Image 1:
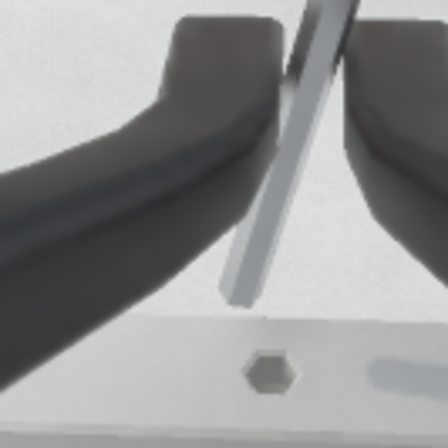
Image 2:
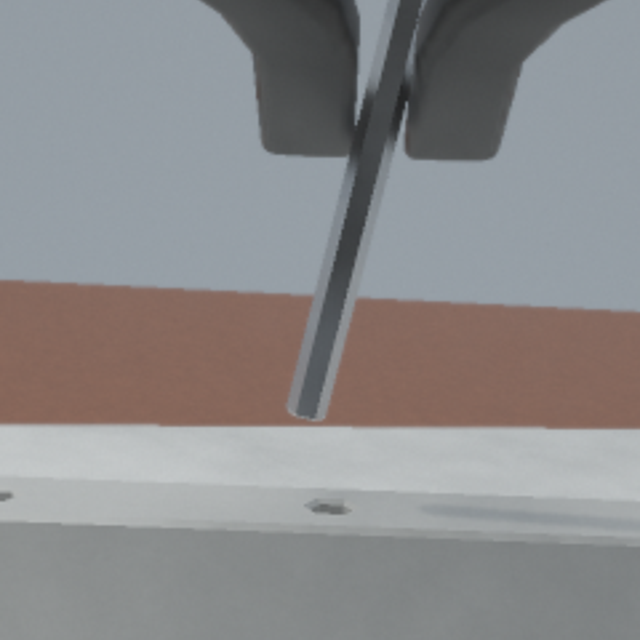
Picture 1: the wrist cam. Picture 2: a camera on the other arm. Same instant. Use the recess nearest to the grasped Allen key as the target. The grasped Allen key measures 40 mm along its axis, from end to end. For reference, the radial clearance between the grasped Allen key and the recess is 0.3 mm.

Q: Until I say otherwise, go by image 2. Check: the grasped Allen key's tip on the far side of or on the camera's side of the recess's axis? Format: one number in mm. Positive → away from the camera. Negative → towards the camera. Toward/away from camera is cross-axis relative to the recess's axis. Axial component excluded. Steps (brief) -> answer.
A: Image 2: tip at [305, 415], recess at [331, 506]
Image 1: tip at [239, 293], recess at [271, 372]
Let g be the gap along the axis, d the offset away from image 2's camera, and s the offset to the right in image 2
s ≈ -2.5 mm
In image 2 it looks 7.6 mm out along the axis: 0.95 g + 0.3 d = 7.6
In image 1 it looks 5.9 mm out along the axis: 0.57 g + 0.82 d - 0.01 s = 5.9
Solving: g = 7.4 mm, d = 2.1 mm
Answer: +2.1

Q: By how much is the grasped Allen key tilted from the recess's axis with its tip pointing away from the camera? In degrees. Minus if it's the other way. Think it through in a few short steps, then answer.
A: If it were straight, the grasped Allen key would be seen about 76° from end-on
It's seen about 77° from end-on
Its back end leans 77 - 76 = 1° away from the camera, so its tip points towards the camera
Answer: -1

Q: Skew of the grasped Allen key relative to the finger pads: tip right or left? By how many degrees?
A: left, 12 degrees

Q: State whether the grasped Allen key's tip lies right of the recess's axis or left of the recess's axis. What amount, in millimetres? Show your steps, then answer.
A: Tip at [305, 415], recess at [331, 506]
Gap along the axis ≈ 7.4 mm
Pushed straight in, it lands at [302, 498]
Its miss has a component of 29.2 px left
Scale that way ≈ 11.67 px/mm
Offset = 29.2 / 11.67 = 2.5 mm
Answer: left, 2.5 mm

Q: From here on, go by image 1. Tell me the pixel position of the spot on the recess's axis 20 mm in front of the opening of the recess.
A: [271, 206]

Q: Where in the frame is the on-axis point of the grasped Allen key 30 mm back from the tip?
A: [328, 16]

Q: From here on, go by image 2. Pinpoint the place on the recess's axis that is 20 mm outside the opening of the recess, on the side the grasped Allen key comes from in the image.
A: [340, 269]

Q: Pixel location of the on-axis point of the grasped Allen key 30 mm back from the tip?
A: [397, 51]

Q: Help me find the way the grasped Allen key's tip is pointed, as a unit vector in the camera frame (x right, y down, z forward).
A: [-0.23, 0.91, 0.33]

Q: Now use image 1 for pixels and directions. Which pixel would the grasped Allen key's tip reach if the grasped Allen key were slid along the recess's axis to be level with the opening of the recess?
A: [240, 350]

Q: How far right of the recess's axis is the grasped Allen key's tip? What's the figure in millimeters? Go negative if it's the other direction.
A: -2.4
